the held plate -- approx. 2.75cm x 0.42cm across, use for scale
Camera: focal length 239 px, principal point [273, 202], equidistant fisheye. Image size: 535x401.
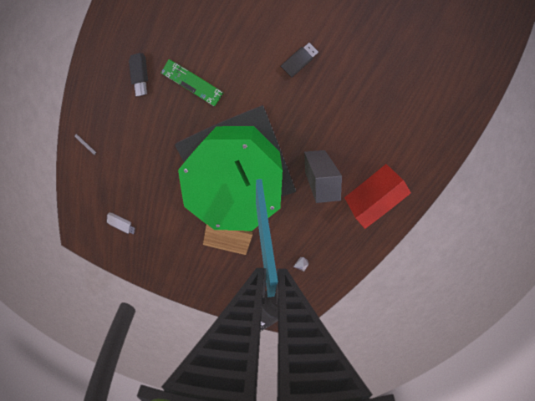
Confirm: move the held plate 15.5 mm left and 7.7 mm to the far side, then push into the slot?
No. Tilt the held plate's rear end 10.2 degrees left and 18.8 degrees to the near side, pivoting on its tip. Twist it 22.4 degrees counterclockwise, as seen from its rear end. Then make that move, and guide it straight in.
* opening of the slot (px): [242, 173]
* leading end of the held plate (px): [258, 191]
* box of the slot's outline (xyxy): [234, 159, 250, 186]
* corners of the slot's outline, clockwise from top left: [234, 161], [238, 159], [250, 185], [246, 186]
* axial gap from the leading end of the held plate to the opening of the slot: 45.8 mm
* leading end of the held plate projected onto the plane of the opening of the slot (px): [260, 168]
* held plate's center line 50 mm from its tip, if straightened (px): [256, 232]
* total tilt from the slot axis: 21.3 degrees
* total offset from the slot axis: 17.3 mm
